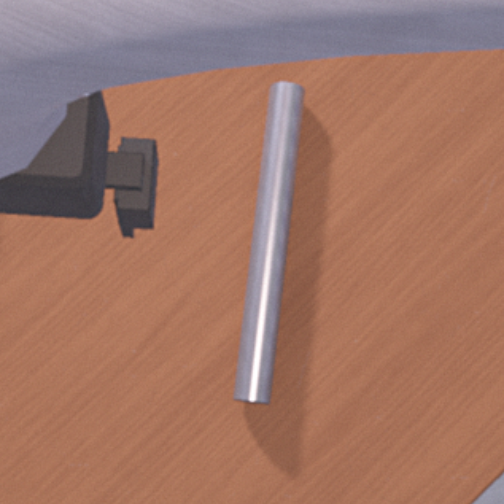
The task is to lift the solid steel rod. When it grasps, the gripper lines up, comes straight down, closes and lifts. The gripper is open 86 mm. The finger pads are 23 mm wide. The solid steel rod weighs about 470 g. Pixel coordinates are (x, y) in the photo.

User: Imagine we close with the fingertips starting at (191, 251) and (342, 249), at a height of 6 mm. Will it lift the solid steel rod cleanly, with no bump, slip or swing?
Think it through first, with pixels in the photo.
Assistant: Way in: clear.
The fingers overlap it by 15 mm from their tips.
Width at the pads: 22 mm
Once gripped, the pads press on it head-on.
Weight: about 470 g
Center of mass: (270, 241), 5 mm horizontally from the middle of where it's gripped
The pads can hold that.
Answer: Yes.
